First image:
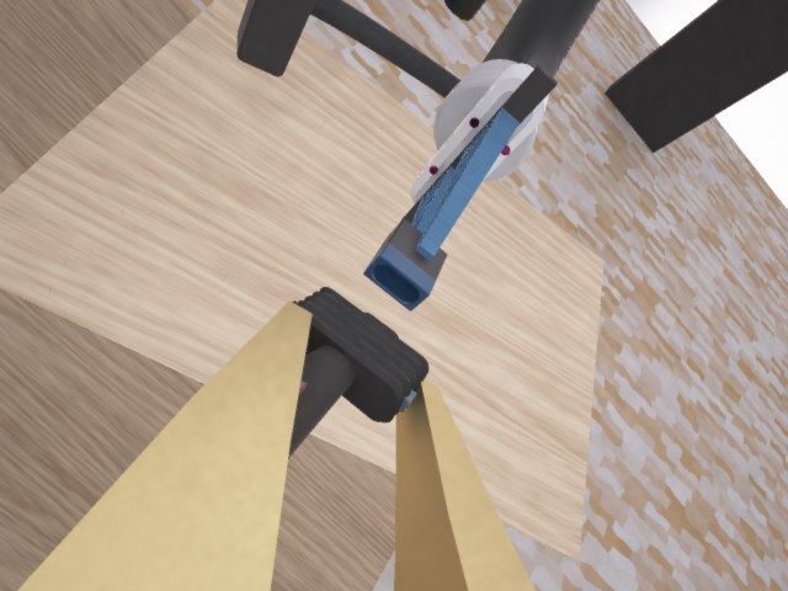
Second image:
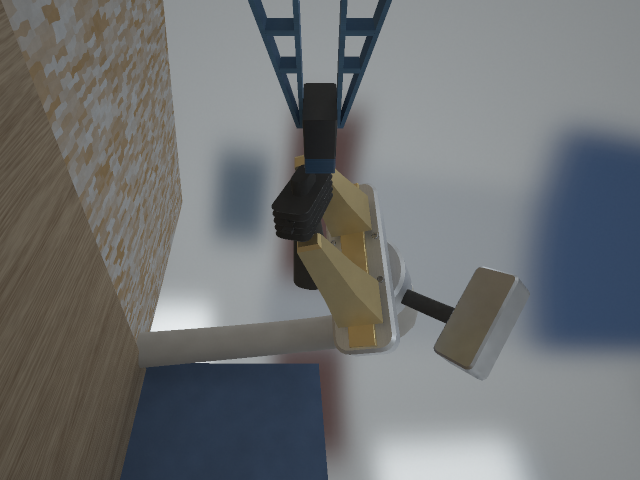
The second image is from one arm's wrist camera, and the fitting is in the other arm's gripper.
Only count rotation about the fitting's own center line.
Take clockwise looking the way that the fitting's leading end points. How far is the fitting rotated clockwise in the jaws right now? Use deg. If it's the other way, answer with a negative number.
-19

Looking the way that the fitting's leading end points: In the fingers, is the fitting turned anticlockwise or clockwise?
Anticlockwise

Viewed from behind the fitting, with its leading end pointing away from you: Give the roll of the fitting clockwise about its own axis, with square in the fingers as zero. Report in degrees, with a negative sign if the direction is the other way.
-19

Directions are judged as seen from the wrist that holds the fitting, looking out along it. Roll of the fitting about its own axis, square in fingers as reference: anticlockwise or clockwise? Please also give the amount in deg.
Anticlockwise, 19 degrees

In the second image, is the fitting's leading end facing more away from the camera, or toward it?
Toward
